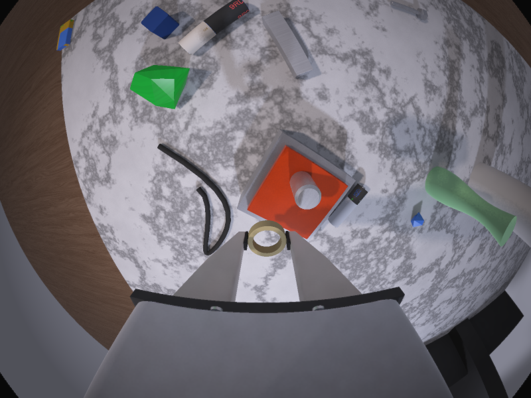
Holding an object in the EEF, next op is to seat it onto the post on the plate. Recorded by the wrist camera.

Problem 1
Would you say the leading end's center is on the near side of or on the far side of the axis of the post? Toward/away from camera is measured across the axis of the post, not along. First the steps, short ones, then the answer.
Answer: Leading end at [266, 235], post at [308, 198]
Gap along the axis ≈ 3.5 mm
Pushed straight on, it lands at [266, 232]
Its miss has a component of 25.8 px to the far side
Scale that way ≈ 1.32 px/mm
Offset = 25.8 / 1.32 = 19.5 mm
Answer: far side
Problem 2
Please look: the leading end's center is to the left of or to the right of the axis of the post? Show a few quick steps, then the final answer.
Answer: Leading end at [266, 235], post at [308, 198]
Gap along the axis ≈ 3.5 mm
Pushed straight on, it lands at [266, 232]
Its miss has a component of 47.9 px left
Scale that way ≈ 1.53 px/mm
Offset = 47.9 / 1.53 = 31.3 mm
Answer: left
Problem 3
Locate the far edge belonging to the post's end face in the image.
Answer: [310, 208]
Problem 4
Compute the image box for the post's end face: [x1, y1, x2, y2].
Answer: [298, 188, 319, 208]
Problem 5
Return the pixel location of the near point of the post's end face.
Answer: [307, 188]
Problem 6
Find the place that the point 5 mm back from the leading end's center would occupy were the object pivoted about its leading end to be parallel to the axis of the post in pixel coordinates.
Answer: [266, 240]
